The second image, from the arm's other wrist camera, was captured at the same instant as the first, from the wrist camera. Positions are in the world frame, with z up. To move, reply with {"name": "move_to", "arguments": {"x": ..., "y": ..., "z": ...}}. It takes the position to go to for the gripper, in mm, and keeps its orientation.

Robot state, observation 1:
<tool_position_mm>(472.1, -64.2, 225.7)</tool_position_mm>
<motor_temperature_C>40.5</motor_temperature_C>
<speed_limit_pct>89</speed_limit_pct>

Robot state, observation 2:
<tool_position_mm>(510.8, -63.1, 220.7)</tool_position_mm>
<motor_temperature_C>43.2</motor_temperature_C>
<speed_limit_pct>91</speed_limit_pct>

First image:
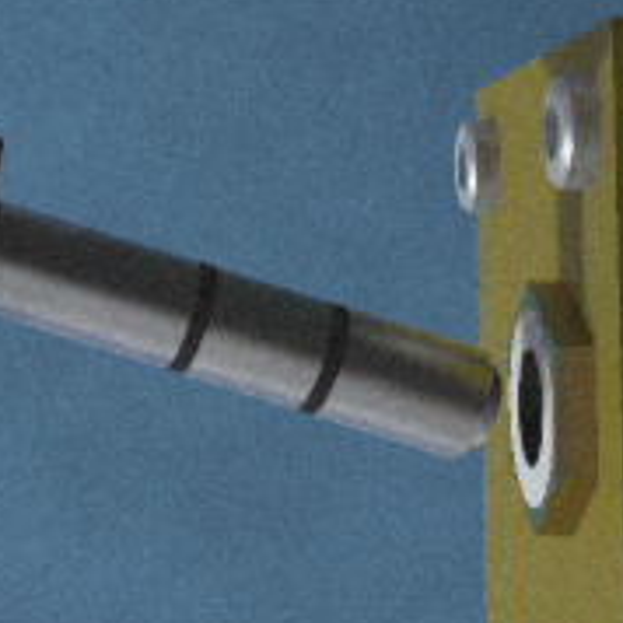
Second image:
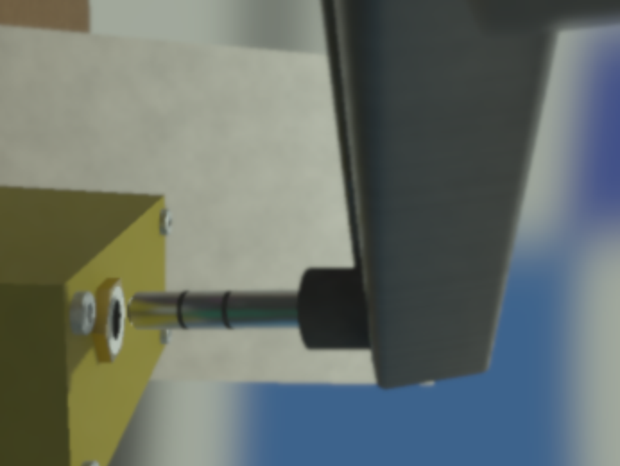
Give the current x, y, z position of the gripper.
(510.8, -63.1, 220.7)
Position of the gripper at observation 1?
(472.1, -64.2, 225.7)
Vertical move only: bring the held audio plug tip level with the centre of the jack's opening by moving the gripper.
{"name": "move_to", "arguments": {"x": 510.8, "y": -63.1, "z": 217.9}}
